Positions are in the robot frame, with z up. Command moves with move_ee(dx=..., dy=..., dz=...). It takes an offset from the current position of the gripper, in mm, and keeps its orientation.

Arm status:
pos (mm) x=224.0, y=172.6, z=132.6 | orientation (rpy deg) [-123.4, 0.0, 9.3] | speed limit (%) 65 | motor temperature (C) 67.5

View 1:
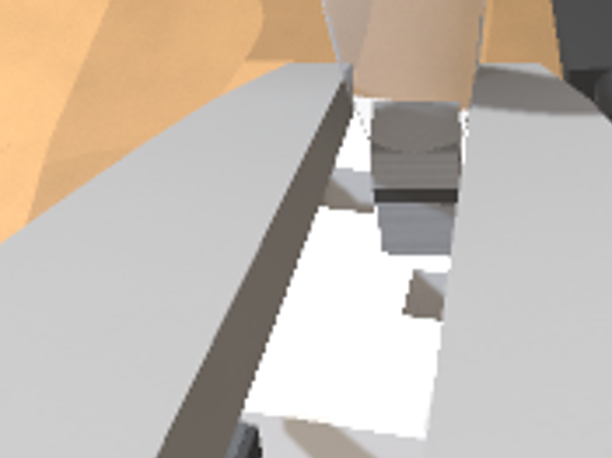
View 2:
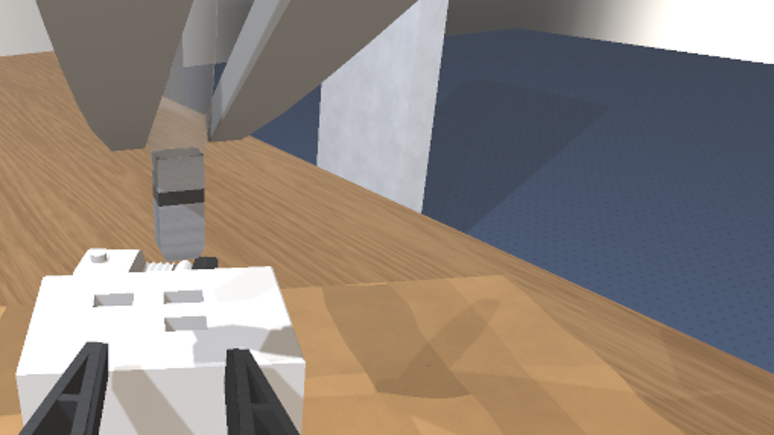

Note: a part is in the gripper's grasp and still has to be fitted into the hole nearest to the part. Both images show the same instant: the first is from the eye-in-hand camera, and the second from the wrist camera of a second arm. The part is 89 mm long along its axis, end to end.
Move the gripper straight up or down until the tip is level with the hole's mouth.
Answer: move_ee(dx=0.0, dy=0.0, dz=-18.4)
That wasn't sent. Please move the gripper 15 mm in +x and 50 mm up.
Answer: move_ee(dx=15.0, dy=0.0, dz=50.0)
